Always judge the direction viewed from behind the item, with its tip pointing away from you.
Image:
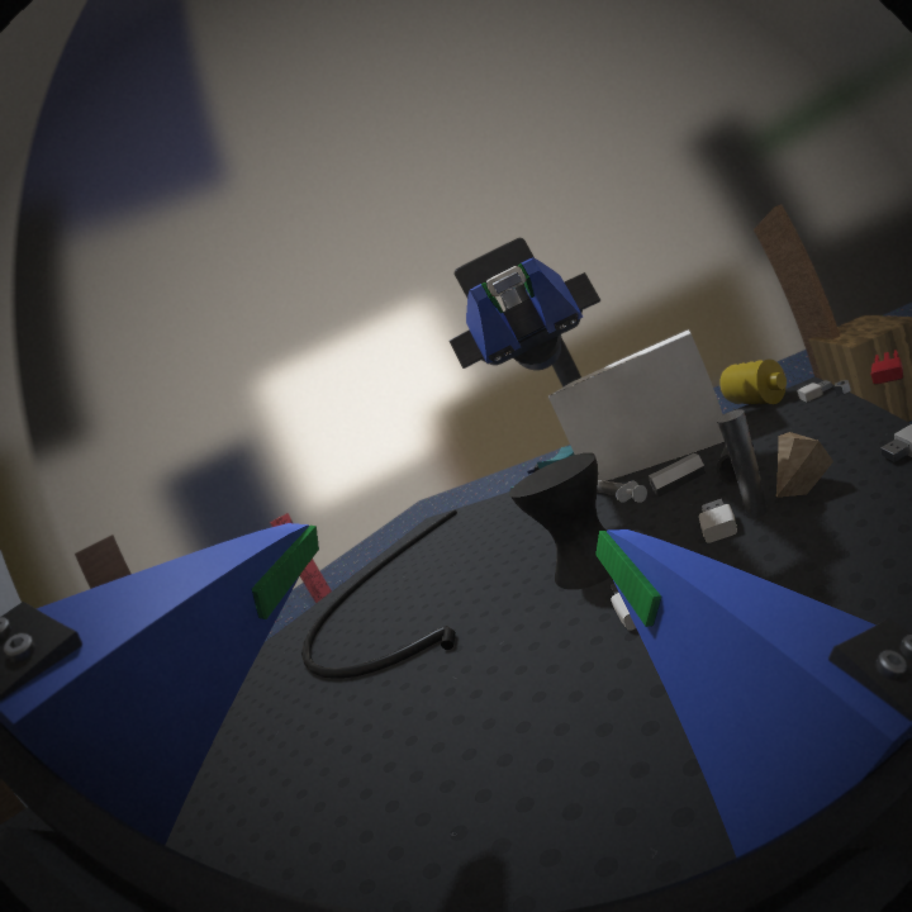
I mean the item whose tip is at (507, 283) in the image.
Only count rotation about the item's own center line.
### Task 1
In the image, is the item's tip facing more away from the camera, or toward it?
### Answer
toward
